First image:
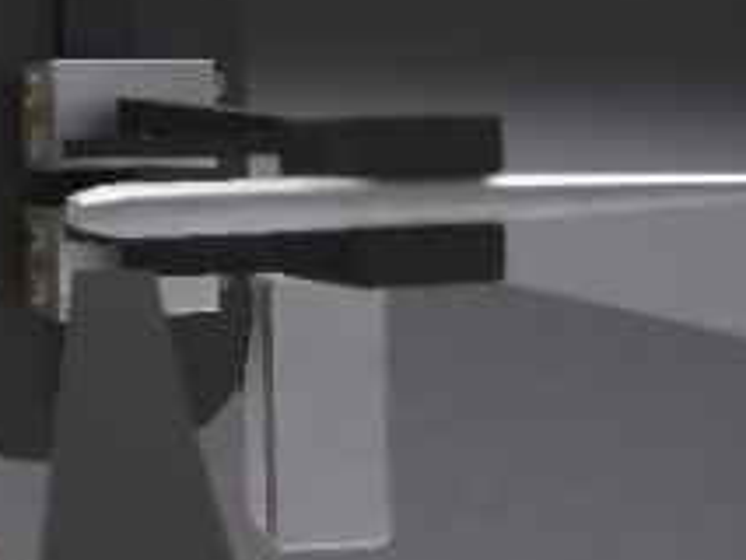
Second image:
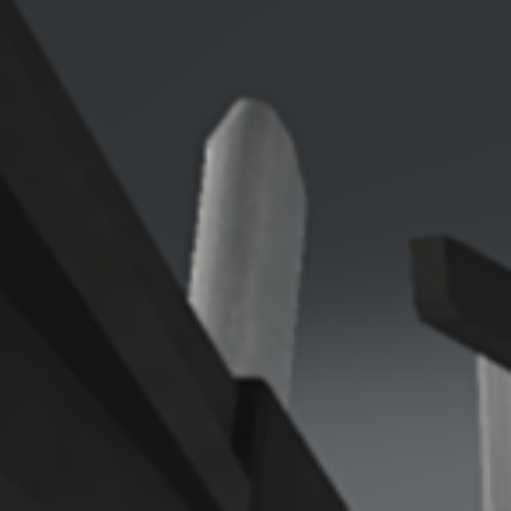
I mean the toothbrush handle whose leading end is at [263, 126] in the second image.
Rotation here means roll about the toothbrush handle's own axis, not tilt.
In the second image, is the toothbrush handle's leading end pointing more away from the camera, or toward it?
away
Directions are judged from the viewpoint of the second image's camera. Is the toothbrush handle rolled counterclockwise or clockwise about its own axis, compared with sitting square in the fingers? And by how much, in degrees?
counterclockwise, 5 deg
